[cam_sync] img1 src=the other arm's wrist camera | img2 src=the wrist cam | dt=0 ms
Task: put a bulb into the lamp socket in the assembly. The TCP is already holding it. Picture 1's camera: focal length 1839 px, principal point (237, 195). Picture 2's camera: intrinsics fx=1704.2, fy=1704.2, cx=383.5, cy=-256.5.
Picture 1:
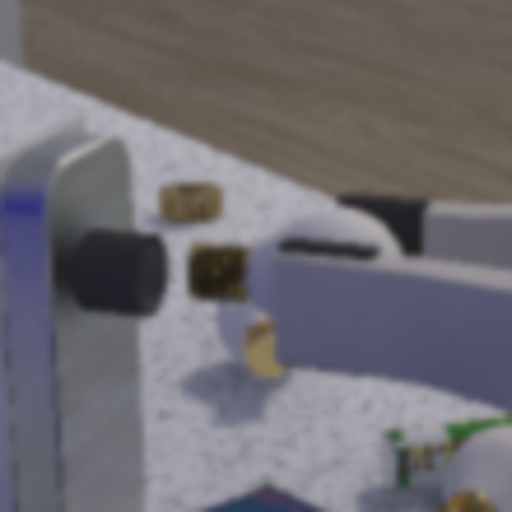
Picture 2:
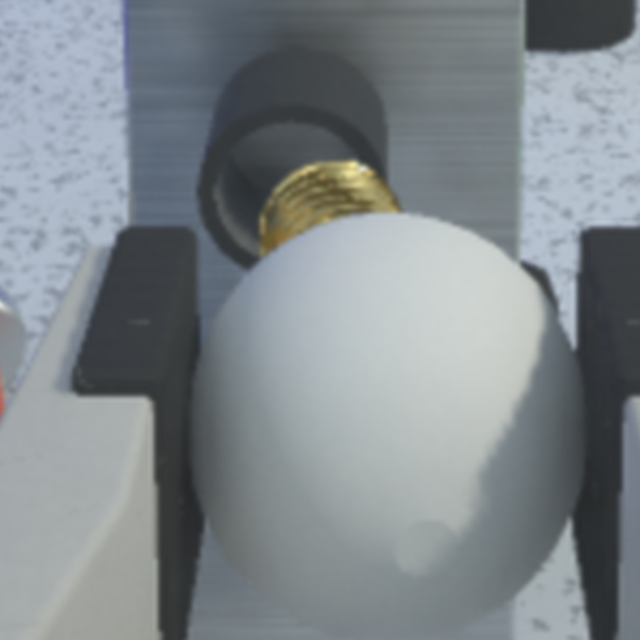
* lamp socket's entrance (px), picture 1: (152, 276)
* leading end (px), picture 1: (192, 271)
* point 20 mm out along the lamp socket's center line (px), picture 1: (250, 286)
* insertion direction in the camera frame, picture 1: [-0.93, -0.08, 0.37]
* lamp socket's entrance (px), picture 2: (292, 194)
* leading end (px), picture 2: (329, 225)
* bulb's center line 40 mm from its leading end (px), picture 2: (425, 545)
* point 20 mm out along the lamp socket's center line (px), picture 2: (278, 317)
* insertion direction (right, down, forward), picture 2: [0.00, -0.19, 0.98]
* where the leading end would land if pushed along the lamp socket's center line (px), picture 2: (332, 187)
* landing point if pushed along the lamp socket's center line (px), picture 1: (159, 267)

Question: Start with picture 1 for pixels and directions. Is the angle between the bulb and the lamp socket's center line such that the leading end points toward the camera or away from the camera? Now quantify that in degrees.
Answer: toward, 9°

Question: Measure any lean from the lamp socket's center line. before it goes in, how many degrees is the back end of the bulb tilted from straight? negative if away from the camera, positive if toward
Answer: -9°

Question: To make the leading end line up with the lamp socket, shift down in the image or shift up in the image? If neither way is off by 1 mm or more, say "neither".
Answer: down

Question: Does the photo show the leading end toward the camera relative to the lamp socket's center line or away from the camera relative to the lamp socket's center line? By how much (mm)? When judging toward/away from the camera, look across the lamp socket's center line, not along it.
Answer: away, 3 mm

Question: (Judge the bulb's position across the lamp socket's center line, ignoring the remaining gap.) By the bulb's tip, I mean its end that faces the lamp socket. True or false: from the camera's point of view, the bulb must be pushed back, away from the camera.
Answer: False

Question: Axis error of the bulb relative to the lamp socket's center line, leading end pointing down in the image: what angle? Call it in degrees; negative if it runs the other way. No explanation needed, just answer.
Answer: 3

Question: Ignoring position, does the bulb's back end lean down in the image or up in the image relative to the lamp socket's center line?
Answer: up
